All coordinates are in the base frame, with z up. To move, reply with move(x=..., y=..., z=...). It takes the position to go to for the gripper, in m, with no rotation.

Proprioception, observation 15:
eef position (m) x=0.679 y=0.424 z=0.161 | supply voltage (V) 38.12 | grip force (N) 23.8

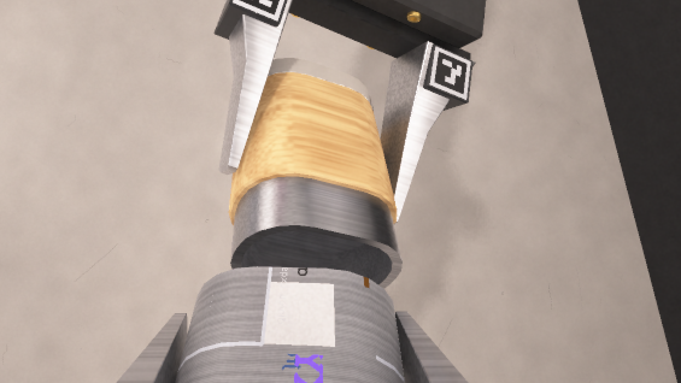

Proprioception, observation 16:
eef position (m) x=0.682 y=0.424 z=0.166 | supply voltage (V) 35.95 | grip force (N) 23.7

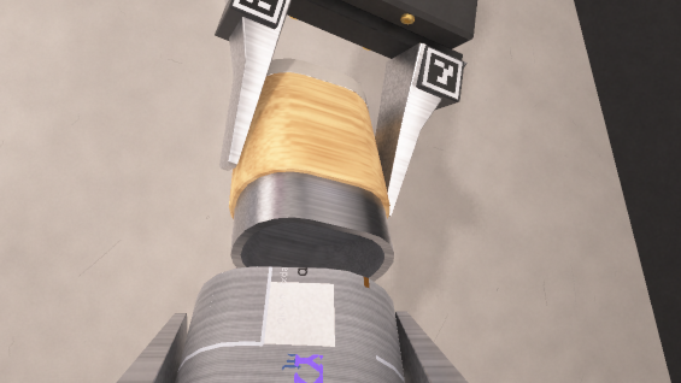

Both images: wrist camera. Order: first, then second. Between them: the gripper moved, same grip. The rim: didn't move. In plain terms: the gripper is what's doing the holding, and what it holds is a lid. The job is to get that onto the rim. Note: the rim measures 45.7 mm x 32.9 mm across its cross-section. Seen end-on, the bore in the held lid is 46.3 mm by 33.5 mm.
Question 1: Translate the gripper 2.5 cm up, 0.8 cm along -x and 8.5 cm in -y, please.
move(x=0.674, y=0.339, z=0.191)
